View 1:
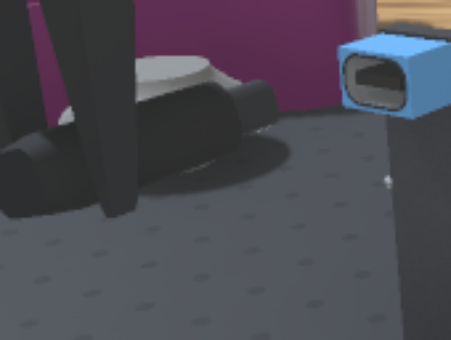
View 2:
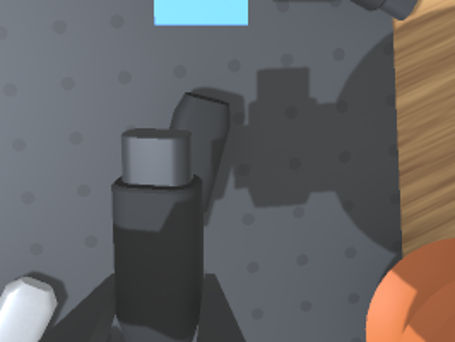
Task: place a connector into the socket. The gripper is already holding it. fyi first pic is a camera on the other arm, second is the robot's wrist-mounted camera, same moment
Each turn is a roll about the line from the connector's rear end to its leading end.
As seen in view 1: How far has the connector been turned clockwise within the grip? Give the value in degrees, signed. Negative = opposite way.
-9
